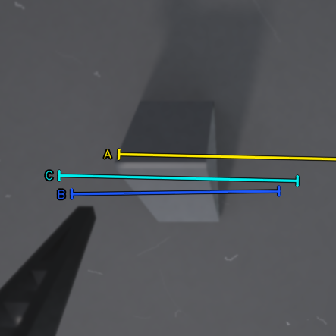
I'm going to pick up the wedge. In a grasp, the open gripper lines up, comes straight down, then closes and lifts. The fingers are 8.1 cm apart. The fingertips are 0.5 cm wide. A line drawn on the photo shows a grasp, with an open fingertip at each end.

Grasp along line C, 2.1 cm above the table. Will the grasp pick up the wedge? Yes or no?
Yes
